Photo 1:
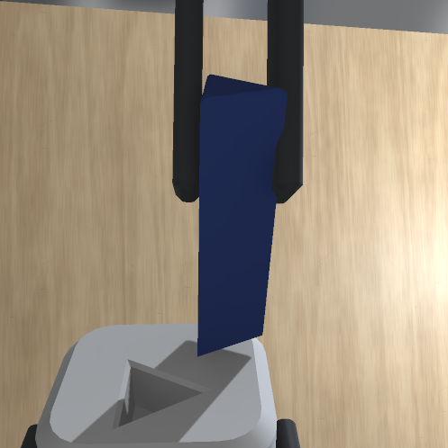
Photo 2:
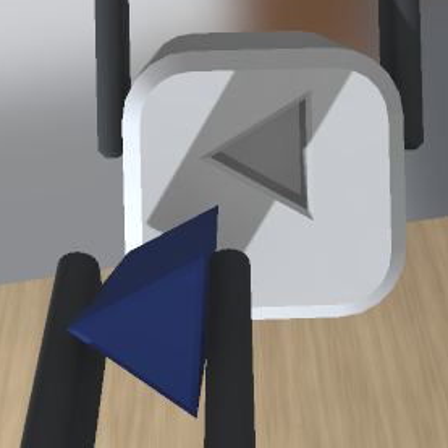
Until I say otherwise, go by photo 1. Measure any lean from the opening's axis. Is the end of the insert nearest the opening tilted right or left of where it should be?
left
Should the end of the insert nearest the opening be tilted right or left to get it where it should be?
right
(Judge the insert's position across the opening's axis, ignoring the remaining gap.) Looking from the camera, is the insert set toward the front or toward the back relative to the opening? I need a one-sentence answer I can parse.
It is set toward the back.
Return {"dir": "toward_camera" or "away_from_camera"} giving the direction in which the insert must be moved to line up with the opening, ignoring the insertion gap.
{"dir": "toward_camera"}
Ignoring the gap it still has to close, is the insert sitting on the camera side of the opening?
No
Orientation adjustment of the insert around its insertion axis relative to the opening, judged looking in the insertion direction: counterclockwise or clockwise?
counterclockwise
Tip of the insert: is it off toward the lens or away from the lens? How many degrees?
Away from the lens, 8°
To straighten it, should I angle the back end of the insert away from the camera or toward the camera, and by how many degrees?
Away from the camera, 8 degrees
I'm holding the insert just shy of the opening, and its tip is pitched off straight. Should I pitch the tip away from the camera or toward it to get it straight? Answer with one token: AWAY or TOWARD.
TOWARD
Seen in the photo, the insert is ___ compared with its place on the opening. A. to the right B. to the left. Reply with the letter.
A
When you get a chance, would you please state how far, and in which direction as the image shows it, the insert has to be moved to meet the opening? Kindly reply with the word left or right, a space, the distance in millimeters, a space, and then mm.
left 11.5 mm
